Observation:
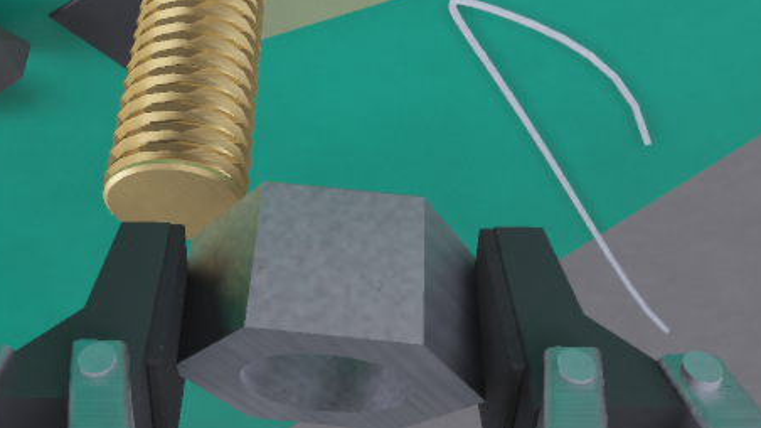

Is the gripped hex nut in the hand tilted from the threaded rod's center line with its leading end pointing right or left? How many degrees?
3° right
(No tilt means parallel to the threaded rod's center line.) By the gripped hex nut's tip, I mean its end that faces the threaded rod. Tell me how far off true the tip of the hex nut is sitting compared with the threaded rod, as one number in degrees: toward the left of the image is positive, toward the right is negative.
-3°
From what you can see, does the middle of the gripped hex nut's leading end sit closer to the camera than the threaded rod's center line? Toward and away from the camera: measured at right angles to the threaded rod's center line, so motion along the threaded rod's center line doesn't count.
Yes
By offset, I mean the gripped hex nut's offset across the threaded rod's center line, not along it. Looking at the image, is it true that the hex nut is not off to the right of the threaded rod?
No
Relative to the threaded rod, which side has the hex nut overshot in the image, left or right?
Right
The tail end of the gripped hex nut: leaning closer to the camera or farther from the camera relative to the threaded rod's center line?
Farther
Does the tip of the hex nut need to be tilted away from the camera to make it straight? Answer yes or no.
yes
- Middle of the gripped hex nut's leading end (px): (336, 248)
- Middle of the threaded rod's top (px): (174, 205)
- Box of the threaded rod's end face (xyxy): [106, 169, 240, 238]
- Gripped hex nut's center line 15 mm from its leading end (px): (329, 346)
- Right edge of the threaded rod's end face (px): (241, 210)
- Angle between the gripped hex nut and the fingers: 21°
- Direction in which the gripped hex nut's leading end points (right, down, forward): [0.09, -0.76, 0.64]
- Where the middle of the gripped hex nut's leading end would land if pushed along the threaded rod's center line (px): (336, 203)
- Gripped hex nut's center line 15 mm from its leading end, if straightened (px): (335, 344)
